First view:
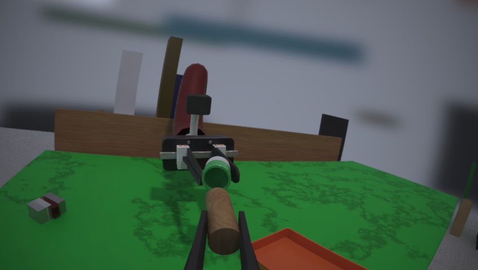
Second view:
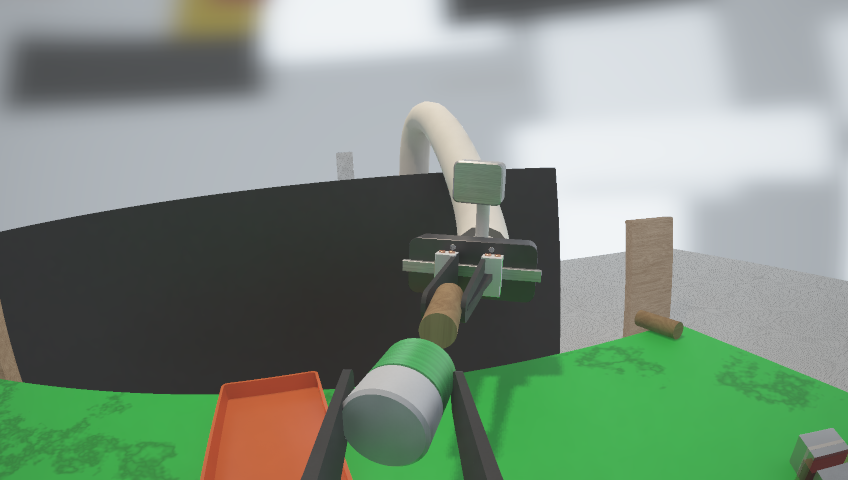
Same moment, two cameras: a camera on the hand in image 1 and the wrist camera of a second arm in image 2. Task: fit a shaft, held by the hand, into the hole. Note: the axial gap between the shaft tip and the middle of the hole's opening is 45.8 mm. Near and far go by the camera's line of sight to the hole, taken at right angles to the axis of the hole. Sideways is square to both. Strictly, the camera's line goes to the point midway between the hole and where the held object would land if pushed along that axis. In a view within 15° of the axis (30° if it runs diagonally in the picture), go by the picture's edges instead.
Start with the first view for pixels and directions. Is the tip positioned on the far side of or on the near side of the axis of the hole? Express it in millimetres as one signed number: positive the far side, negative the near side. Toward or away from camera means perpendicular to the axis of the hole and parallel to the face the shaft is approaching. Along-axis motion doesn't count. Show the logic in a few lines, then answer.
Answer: The first view: tip at (217, 198), hole at (216, 179)
The second view: tip at (437, 331), hole at (418, 372)
Let g be the gap along the axis, d the offset away from the first view's camera, and s the offset to the right in the first view
s ≈ 3.0 mm
In the first view it looks 15.4 mm out along the axis: 0.33 g + 0.94 d - 0.02 s = 15.4
In the second view it looks 22.6 mm out along the axis: 0.53 g - 0.73 d - 0.42 s = 22.6
Solving: g = 45.6 mm, d = 0.4 mm
=> 0.4
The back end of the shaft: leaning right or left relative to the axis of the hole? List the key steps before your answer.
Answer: Tip at (217, 198)
50 mm back along its center line: (223, 232)
If it were straight, that would be at (214, 231)
The difference has a component of 8.6 px right
At about 1.67 px/mm, that's 8.6 / 1.67 = 5.1 mm
Its back end leans asin(5.1 / 50) = 6° that way, so its tip points left
=> right
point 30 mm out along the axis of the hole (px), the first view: (214, 190)
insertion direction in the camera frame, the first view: [-0.06, -0.13, 0.99]
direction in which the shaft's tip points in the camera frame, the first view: [-0.16, -0.14, 0.98]
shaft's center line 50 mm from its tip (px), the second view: (447, 302)
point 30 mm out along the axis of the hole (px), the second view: (436, 343)
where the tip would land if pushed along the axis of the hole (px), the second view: (411, 372)
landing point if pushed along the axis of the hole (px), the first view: (219, 180)
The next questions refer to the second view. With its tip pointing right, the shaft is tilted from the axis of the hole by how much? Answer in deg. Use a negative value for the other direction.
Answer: 5
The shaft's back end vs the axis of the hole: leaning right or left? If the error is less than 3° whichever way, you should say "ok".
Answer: left
